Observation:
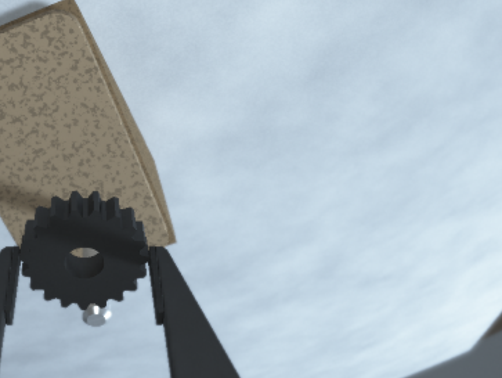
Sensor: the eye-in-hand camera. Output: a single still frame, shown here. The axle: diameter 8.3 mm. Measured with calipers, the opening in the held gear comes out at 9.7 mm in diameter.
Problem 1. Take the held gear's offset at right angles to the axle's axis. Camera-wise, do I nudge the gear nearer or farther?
farther
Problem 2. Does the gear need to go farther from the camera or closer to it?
Farther from the camera, by 30 mm.
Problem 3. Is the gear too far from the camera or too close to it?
Too close to the camera, by 30 mm.
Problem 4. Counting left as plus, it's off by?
3 mm
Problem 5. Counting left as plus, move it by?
-3 mm
